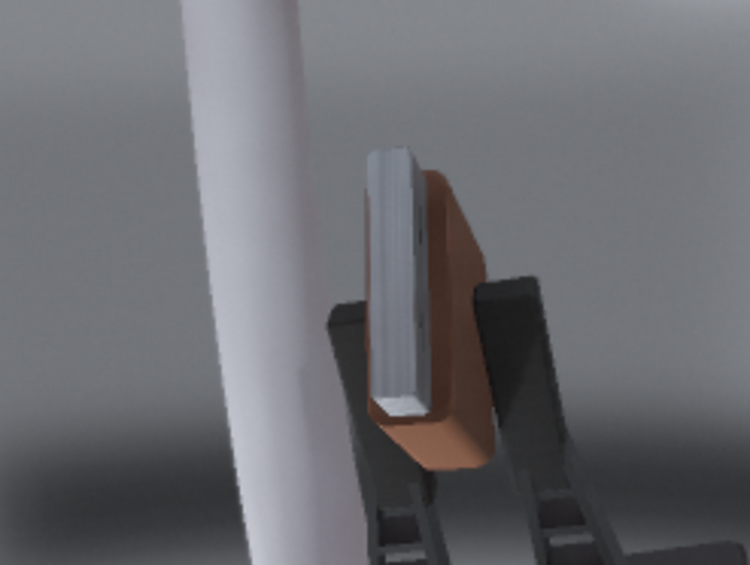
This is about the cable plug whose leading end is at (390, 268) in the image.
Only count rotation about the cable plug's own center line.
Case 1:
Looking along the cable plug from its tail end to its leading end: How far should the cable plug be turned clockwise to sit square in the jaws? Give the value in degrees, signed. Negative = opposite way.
3.0

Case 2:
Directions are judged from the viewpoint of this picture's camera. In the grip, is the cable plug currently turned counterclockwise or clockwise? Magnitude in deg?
clockwise, 3.0°
